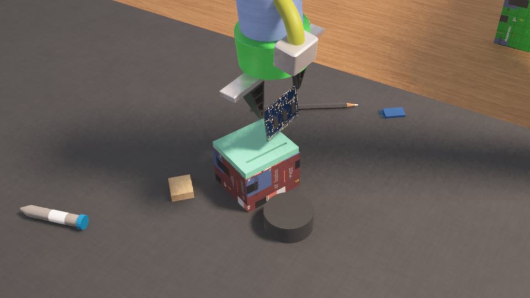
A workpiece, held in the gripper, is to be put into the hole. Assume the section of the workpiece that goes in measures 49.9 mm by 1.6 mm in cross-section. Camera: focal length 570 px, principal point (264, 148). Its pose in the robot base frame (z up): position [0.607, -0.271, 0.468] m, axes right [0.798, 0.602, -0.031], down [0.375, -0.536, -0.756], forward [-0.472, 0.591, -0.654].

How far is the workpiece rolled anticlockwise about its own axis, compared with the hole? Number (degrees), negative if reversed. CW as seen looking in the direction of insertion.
14

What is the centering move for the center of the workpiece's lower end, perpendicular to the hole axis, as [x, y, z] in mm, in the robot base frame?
[-2.4, -26.0, 0.0]

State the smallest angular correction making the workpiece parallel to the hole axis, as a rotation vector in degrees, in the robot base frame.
[-4, 1, 0]

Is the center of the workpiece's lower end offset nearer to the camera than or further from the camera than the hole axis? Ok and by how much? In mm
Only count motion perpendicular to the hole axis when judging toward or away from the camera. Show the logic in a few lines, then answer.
Bottom at (283, 128), hole at (266, 152)
Gap along the axis ≈ 15.8 mm
Pushed straight in, it lands at (283, 140)
Its miss has a component of 12.0 px further from the camera
Scale that way ≈ 0.62 px/mm
Offset = 12.0 / 0.62 = 19.4 mm
Answer: Further, 19.4 mm

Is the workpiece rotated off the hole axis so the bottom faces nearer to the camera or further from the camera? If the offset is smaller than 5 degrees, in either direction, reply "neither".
neither

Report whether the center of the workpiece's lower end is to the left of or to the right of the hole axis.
Right

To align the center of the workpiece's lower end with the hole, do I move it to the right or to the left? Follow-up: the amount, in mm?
Left, 17.6 mm
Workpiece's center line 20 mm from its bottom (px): (281, 113)
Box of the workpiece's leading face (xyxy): [267, 115, 298, 141]
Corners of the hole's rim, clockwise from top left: (245, 162), (285, 142), (287, 143), (246, 163)
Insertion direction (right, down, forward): [0.03, 0.76, 0.65]
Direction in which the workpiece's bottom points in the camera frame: [0.10, 0.72, 0.69]
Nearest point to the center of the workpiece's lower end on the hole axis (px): (266, 140)
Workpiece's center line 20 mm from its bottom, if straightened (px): (282, 113)
